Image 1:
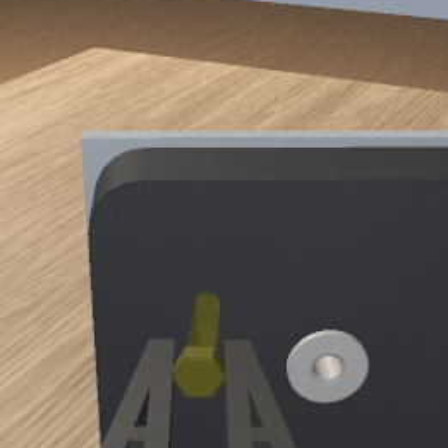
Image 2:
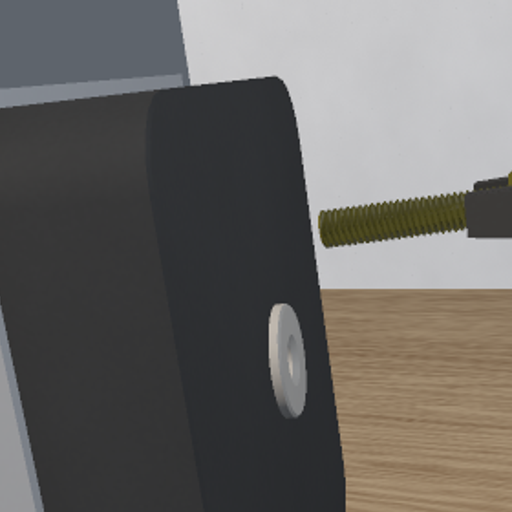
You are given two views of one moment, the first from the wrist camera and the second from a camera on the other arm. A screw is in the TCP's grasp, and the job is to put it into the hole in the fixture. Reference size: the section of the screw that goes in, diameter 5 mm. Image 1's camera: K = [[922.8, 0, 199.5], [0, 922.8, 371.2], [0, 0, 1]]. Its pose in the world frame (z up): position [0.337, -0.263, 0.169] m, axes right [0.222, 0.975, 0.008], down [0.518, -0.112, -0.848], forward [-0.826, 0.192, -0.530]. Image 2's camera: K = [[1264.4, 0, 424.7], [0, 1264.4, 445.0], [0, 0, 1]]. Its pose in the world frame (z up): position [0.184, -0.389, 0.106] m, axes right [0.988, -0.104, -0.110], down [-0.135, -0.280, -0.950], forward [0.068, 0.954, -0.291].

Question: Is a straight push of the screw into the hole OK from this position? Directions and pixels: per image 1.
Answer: No. Tilt the screw's back end 4° to the right and 3° away from the viewer, pivoting on its tip. Move the screw 21 mm to the right and 28 mm away from the viewer. Then guide it straight in.
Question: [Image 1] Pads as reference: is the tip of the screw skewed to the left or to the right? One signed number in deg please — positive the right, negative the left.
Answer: 3
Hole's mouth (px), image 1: (328, 369)
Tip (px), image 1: (207, 304)
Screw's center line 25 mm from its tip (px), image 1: (199, 368)
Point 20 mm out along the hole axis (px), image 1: (343, 423)
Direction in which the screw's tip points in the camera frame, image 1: [0.06, -0.49, 0.87]
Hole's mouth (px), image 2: (293, 360)
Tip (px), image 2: (323, 229)
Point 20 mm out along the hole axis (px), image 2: (423, 349)
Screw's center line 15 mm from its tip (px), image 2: (438, 214)
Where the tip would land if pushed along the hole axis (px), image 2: (230, 238)
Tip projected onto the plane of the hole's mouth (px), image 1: (204, 275)
